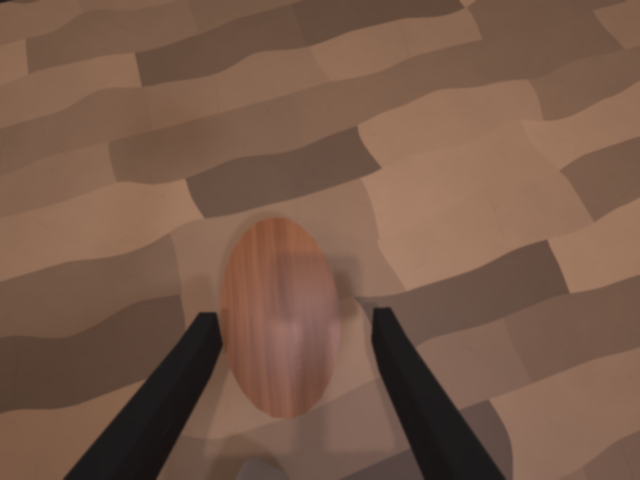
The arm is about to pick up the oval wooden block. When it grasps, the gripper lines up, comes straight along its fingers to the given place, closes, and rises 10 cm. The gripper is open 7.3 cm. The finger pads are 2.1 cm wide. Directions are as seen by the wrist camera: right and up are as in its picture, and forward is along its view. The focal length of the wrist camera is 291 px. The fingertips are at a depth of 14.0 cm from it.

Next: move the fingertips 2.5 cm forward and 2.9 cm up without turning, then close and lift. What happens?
A finger hits the oval wooden block on the way in.

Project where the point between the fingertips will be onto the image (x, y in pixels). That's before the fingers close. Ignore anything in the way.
(299, 262)

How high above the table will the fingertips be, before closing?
1.6 cm

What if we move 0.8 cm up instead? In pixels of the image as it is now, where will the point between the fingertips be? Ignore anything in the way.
(296, 310)

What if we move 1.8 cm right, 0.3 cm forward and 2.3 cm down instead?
(334, 371)

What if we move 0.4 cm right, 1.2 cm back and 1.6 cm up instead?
(303, 298)
